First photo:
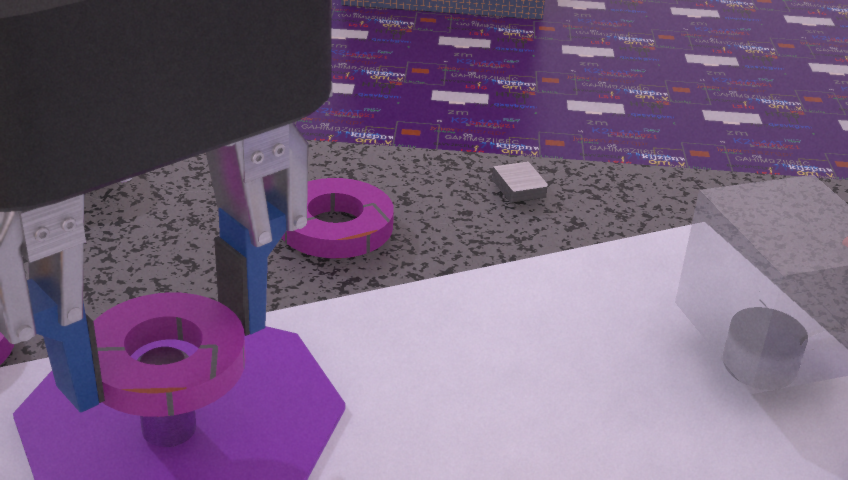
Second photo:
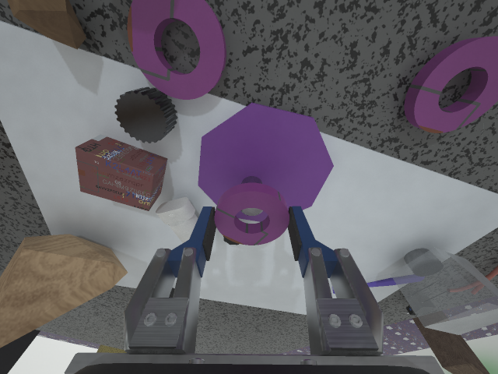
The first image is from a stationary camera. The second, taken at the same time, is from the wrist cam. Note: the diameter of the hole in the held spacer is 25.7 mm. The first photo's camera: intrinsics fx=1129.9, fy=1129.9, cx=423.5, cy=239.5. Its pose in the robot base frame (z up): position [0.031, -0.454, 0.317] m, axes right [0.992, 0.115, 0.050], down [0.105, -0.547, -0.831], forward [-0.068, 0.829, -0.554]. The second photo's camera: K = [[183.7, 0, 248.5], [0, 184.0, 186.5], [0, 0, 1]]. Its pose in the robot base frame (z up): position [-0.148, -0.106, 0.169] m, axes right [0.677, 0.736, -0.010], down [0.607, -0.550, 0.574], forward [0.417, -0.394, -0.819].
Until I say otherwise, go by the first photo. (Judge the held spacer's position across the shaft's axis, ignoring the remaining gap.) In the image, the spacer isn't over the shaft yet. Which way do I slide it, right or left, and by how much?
Left, 1.1 mm
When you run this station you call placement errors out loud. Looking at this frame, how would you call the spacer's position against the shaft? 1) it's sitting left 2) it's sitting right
2
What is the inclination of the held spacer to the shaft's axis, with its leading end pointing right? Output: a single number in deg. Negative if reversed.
0
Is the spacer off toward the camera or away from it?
toward
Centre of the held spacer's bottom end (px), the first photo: [165, 363]
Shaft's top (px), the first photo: [162, 360]
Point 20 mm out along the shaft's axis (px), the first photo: [157, 313]
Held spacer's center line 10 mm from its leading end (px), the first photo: [163, 340]
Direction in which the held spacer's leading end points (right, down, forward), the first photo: [-0.05, 0.83, 0.55]
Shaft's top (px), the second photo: [252, 208]
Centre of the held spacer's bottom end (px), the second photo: [251, 211]
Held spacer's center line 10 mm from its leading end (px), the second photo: [251, 221]
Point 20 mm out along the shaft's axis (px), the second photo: [252, 228]
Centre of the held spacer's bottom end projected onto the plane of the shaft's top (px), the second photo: [251, 211]
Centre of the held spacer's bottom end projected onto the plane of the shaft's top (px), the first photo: [166, 364]
